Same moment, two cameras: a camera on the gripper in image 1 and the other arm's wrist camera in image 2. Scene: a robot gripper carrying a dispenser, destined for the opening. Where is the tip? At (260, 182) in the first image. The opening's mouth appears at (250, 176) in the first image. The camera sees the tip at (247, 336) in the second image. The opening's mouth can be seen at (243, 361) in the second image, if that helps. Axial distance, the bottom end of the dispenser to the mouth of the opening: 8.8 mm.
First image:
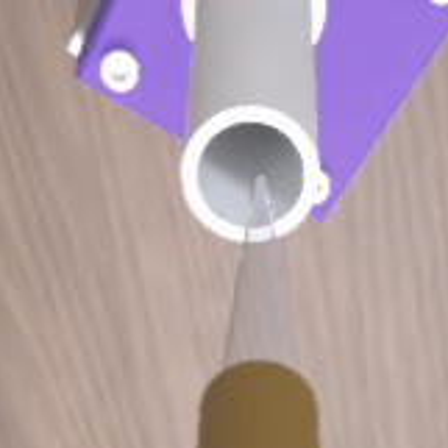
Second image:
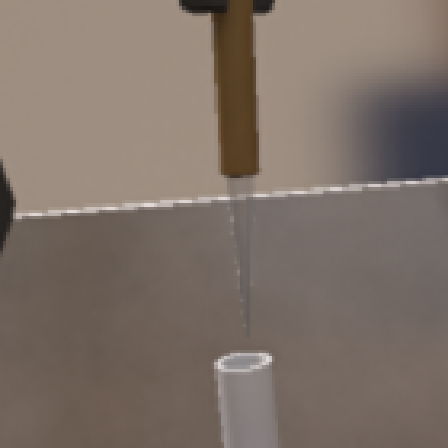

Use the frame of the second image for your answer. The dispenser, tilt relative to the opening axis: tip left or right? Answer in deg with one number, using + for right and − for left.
-3
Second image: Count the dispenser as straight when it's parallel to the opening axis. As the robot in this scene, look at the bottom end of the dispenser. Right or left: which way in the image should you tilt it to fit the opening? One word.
right
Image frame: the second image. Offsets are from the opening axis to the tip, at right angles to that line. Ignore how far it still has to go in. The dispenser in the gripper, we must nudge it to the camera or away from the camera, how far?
Away from the camera, 3.4 mm.
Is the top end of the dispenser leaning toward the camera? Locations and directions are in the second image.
Yes
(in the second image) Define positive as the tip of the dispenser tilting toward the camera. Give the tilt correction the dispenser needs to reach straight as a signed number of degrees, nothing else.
2
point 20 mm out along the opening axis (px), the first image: (249, 261)
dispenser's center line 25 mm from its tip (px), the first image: (259, 284)
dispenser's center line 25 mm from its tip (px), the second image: (244, 256)
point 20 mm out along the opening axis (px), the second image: (237, 298)
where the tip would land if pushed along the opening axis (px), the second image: (250, 364)
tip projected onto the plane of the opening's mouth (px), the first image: (260, 146)
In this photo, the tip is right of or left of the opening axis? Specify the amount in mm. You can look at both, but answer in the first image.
1.2 mm right
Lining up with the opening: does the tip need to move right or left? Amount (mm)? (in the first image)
1.2 mm left
